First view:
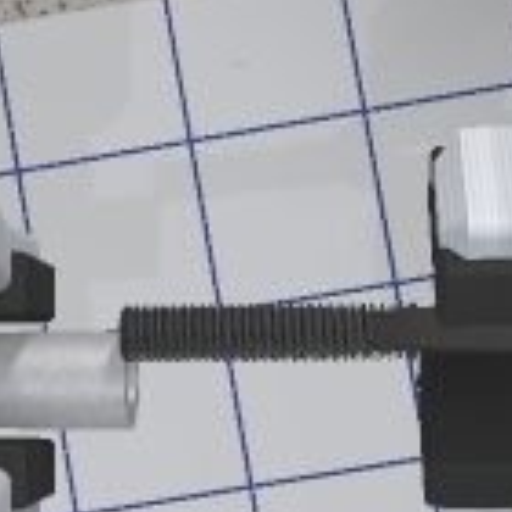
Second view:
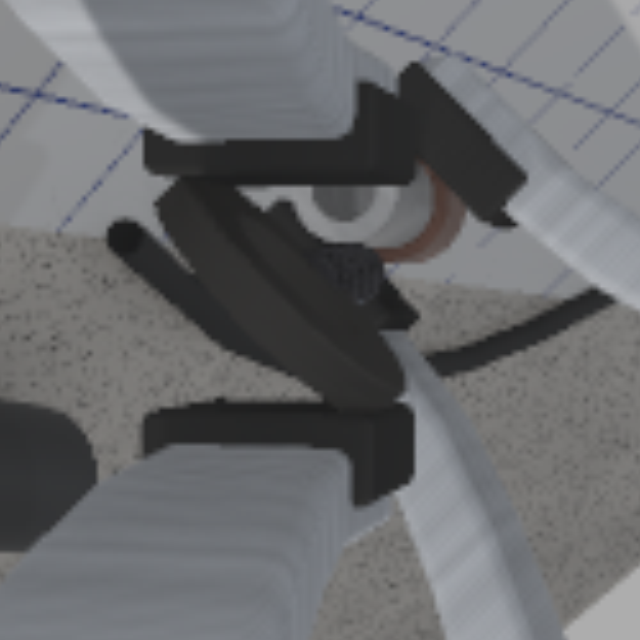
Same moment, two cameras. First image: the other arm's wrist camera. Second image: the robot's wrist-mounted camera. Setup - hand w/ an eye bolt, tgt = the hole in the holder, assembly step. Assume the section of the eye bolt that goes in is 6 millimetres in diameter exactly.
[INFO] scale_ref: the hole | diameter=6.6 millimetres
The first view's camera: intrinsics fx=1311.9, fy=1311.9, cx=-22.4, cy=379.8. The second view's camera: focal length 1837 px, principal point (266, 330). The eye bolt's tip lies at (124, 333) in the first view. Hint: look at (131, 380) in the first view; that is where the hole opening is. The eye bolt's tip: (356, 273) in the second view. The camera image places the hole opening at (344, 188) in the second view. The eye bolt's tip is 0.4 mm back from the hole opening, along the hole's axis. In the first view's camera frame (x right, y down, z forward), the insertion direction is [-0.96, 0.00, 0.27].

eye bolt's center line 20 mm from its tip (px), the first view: (326, 332)
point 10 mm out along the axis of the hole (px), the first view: (226, 380)
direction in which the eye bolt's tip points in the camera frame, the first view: [-0.94, 0.00, 0.34]
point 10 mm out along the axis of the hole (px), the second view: (320, 182)
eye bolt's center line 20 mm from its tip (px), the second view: (320, 282)
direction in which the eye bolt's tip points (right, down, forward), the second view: [0.21, -0.07, 0.98]
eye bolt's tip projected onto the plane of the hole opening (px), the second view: (357, 273)
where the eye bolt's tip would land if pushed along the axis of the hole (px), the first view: (121, 333)

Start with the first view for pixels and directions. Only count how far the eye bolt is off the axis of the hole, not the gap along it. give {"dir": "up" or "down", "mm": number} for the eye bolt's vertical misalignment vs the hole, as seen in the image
{"dir": "up", "mm": 4.9}

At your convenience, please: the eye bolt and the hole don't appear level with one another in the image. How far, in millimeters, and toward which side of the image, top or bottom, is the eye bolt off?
Toward the top, 4.9 mm

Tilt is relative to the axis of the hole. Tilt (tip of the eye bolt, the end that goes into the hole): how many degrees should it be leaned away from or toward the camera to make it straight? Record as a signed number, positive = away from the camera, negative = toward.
-5°

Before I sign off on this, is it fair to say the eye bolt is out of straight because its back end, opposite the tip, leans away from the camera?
No

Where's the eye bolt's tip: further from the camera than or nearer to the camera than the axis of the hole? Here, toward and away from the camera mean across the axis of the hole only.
nearer

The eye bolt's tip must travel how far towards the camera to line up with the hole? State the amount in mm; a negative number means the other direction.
-6.8

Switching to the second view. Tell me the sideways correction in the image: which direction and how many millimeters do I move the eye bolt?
Left, 1.4 mm

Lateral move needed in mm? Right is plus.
-1.4 mm
